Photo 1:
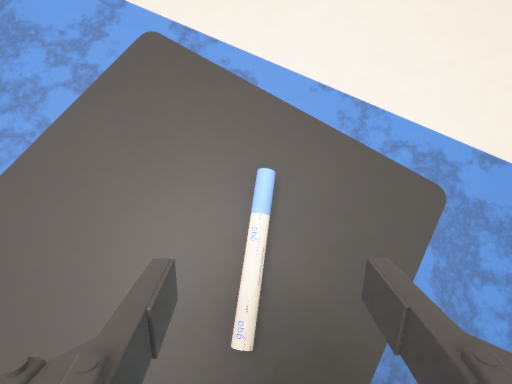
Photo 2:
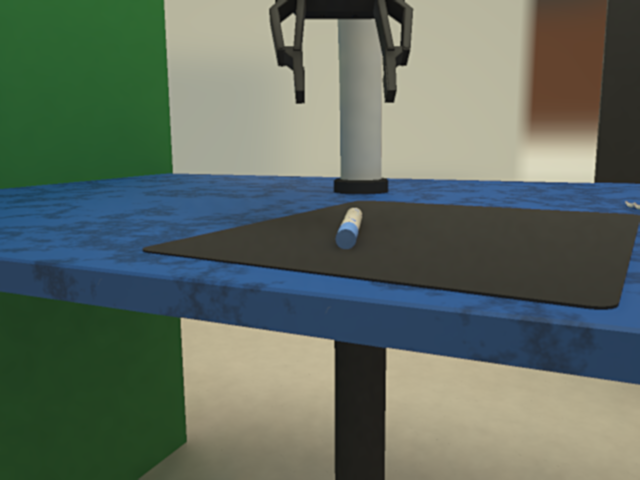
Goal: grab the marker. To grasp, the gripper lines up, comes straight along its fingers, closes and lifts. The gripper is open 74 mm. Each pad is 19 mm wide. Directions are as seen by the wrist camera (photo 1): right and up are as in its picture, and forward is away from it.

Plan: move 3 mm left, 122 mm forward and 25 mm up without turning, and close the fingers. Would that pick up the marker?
Yes

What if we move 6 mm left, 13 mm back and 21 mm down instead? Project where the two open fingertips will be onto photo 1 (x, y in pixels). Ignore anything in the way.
(146, 351) and (359, 349)

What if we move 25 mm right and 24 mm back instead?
(237, 304) and (473, 302)
